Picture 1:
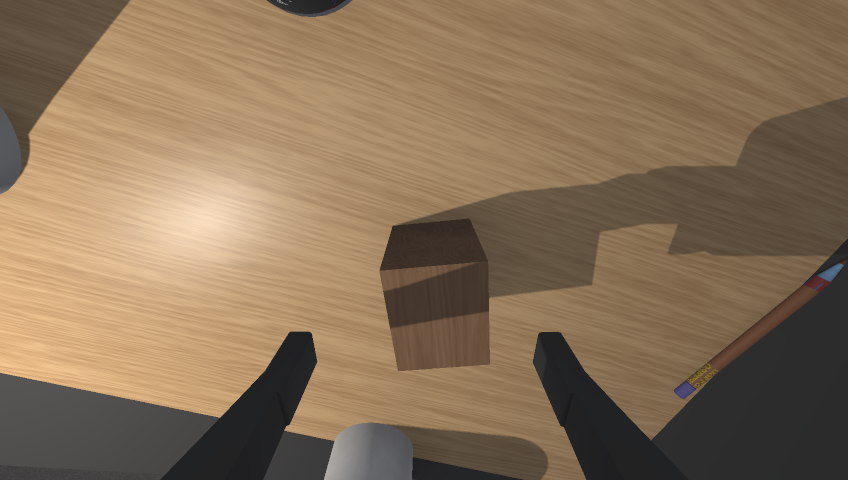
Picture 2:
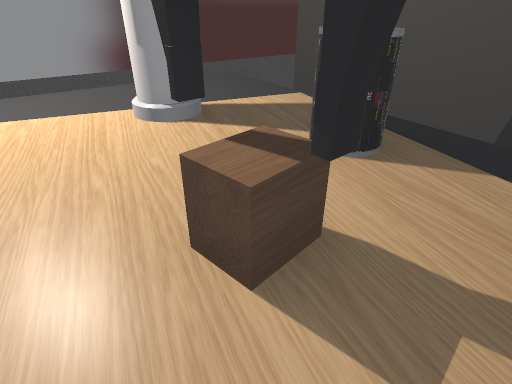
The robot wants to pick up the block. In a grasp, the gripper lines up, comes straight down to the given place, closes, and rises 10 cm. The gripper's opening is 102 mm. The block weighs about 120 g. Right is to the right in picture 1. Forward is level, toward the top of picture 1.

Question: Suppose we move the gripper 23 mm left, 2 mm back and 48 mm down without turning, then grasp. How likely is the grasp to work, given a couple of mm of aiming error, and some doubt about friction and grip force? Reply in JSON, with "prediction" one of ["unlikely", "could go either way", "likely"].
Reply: {"prediction": "unlikely"}

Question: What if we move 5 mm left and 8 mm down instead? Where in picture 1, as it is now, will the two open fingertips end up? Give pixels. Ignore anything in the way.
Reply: (310, 335) and (518, 336)

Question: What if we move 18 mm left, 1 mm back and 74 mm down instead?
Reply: (325, 271) and (471, 271)
